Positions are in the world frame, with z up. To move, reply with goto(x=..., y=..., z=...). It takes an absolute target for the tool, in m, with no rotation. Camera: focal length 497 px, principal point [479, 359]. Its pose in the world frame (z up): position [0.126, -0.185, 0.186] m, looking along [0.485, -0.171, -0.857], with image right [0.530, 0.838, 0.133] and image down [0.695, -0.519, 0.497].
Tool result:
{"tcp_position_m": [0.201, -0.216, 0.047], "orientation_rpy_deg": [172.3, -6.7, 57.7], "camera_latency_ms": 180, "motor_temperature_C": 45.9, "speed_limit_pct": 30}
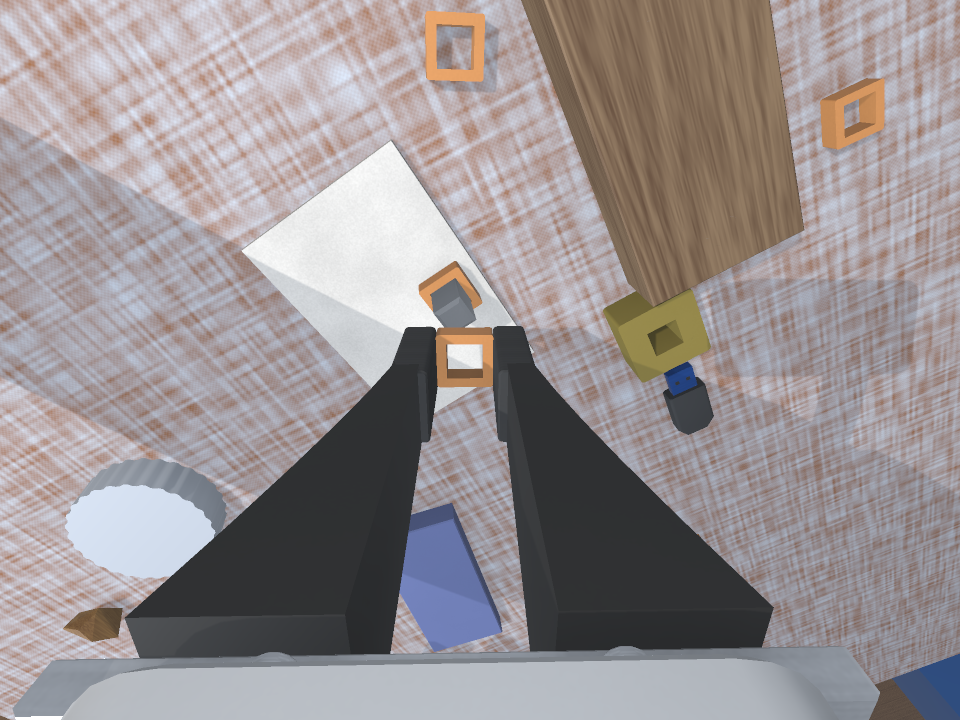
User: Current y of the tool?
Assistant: -0.216
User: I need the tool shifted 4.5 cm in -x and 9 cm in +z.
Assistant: goto(x=0.156, y=-0.216, z=0.137)
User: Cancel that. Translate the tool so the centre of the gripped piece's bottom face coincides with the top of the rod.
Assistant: goto(x=0.195, y=-0.214, z=0.033)
